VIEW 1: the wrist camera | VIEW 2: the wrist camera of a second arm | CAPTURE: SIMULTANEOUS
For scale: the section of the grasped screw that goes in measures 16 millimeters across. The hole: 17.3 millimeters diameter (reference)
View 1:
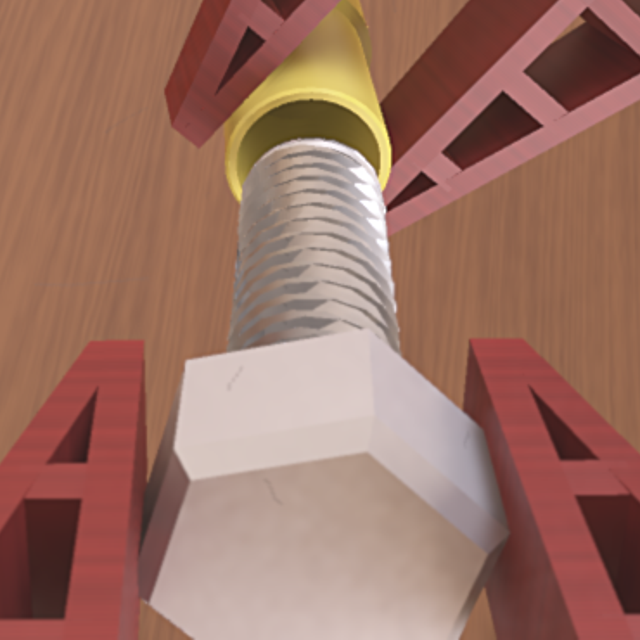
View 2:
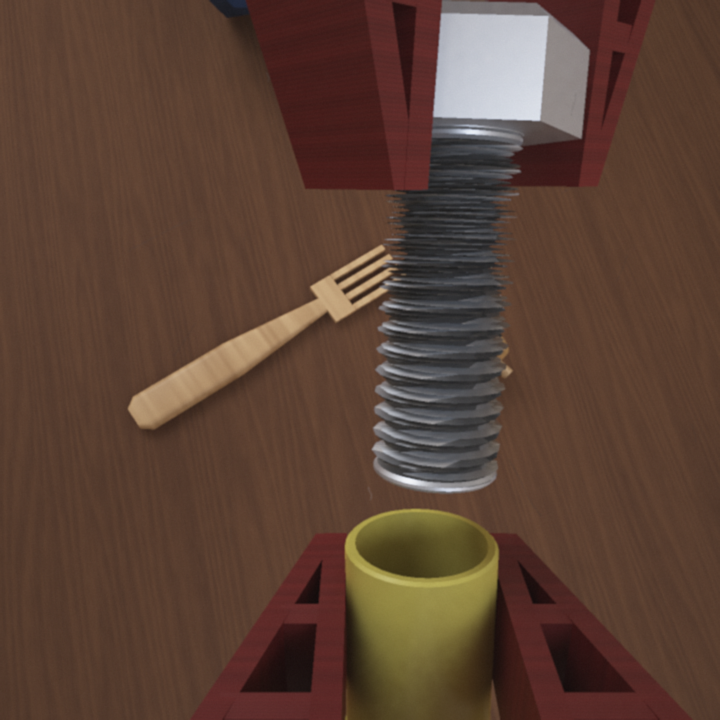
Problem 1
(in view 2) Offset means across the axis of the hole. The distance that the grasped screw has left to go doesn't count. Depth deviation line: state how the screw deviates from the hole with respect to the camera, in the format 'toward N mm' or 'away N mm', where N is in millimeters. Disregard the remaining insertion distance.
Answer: toward 1 mm
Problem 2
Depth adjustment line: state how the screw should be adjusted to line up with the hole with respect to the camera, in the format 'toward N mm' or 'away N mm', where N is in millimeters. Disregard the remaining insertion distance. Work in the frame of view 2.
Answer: away 1 mm
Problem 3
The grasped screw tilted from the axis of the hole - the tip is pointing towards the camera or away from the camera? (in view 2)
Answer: Towards
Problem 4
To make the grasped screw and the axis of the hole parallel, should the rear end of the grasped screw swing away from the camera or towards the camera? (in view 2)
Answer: Towards
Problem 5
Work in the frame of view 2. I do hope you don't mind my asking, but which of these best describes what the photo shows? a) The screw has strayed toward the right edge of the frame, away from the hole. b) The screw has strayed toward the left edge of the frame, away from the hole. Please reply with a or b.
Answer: a
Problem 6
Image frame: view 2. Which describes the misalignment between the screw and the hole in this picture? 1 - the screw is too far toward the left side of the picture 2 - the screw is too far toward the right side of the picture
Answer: 2
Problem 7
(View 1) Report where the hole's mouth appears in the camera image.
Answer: (308, 164)
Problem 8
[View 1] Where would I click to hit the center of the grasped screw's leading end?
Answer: (312, 197)
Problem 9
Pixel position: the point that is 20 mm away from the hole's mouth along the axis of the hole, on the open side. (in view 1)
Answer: (323, 258)
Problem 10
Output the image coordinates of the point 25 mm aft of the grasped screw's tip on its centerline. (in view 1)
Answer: (313, 341)
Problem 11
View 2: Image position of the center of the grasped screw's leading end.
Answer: (434, 471)
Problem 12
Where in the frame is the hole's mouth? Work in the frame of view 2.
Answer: (421, 542)
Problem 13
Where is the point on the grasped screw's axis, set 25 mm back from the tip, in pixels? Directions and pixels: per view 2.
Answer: (446, 272)
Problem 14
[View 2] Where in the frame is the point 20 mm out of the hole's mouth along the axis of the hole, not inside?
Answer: (424, 395)
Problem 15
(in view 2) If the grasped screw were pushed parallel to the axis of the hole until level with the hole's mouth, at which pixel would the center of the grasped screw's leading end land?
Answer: (432, 545)
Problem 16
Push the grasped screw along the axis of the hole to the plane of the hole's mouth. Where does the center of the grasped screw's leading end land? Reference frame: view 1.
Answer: (305, 152)
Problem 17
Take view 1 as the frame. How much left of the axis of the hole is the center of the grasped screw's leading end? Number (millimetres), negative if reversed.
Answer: 0
